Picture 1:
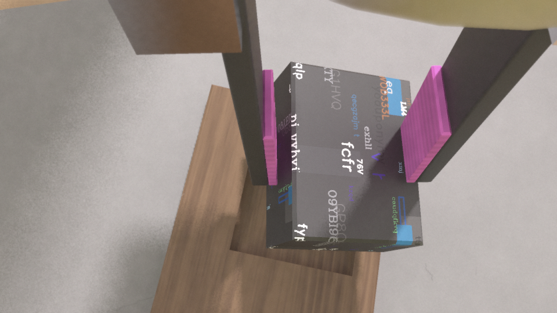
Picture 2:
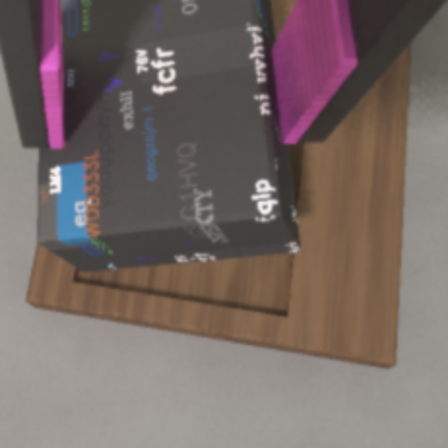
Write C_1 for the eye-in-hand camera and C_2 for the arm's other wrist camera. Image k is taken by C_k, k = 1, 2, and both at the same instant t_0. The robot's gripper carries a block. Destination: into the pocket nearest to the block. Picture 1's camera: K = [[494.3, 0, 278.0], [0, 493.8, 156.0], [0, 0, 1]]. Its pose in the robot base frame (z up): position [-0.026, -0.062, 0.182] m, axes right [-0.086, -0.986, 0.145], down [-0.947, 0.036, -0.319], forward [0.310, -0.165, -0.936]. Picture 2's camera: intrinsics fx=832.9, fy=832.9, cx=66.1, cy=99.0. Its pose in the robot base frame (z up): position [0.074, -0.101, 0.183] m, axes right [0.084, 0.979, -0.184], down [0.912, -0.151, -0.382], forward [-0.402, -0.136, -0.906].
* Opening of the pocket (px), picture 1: (304, 188)
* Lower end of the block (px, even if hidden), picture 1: (323, 171)
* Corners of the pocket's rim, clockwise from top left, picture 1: (261, 108), (371, 134), (352, 276), (229, 249)
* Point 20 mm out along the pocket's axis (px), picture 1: (316, 172)
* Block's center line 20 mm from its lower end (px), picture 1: (352, 155)
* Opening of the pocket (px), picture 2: (194, 171)
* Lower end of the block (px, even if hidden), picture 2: (180, 133)
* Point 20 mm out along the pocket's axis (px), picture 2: (190, 139)
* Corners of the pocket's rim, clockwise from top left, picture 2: (116, 47), (311, 65), (287, 317), (72, 282)
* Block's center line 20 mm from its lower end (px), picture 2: (150, 90)
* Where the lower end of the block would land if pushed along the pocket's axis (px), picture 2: (187, 170)
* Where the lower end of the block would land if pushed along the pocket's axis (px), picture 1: (309, 189)
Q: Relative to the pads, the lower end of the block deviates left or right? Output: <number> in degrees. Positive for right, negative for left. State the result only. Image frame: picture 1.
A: -20.6
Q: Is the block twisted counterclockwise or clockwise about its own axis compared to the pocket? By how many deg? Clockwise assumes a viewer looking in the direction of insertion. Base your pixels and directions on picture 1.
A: Counterclockwise, 11.6 degrees
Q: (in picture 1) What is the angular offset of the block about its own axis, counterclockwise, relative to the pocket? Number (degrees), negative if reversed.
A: +11.6
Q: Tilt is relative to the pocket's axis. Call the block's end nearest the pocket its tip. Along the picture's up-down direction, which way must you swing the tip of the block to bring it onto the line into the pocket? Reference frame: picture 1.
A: Downward
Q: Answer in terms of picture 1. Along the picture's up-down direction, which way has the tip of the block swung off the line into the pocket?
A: Upward
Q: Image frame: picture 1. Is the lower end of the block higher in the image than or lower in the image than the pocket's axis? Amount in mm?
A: Lower, 0.4 mm
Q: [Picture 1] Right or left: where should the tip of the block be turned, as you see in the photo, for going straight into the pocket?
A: right
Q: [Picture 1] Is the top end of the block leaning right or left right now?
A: Right
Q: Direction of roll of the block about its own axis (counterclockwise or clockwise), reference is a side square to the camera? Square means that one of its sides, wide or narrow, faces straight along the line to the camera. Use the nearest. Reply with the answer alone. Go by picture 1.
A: Clockwise
